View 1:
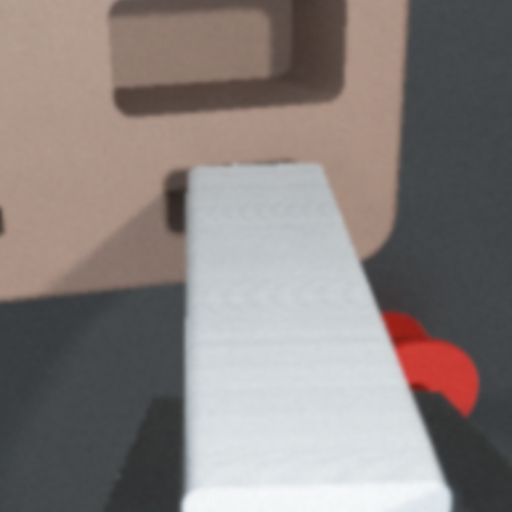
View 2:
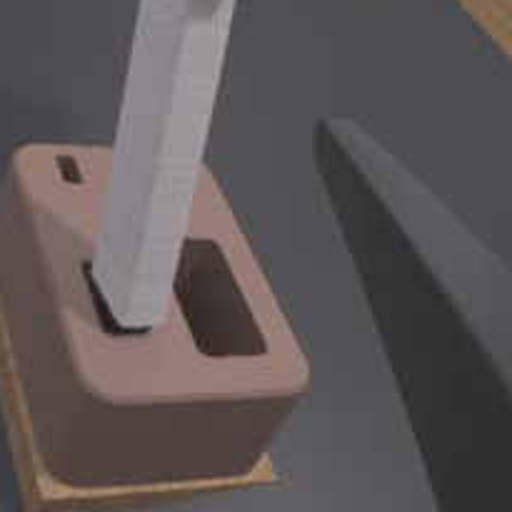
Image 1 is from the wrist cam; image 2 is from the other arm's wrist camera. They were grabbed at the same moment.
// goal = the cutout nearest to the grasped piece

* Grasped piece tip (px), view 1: [255, 195]
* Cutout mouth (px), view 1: [233, 199]
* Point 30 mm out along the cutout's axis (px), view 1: [273, 239]
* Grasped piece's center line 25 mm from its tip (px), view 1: [262, 236]
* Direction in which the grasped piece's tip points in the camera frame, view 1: [-0.01, -0.51, 0.86]
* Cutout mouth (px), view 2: [114, 294]
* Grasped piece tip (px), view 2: [126, 296]
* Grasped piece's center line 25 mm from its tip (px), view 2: [142, 218]
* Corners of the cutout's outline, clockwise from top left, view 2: [80, 259], [123, 259], [150, 331], [105, 332]
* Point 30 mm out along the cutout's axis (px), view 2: [146, 215]
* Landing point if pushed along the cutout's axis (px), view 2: [122, 305]
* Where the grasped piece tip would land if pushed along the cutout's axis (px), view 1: [251, 191]
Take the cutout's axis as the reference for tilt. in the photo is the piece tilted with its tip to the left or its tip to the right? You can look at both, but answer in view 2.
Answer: right
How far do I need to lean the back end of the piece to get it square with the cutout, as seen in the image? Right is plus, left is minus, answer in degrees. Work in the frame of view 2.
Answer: 9°
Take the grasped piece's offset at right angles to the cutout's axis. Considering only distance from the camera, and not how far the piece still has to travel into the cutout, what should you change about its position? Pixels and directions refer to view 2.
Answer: Move it farther from the camera
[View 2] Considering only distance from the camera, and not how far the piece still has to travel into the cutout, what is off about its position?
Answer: It is too close to the camera
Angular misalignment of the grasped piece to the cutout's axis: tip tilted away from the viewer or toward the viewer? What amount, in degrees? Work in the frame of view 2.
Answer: Toward, 9°
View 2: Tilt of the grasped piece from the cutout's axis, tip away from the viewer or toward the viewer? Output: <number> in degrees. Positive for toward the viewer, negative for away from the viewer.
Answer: 9
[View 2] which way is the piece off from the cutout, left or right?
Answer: right
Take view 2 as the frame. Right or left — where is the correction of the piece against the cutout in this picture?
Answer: Left
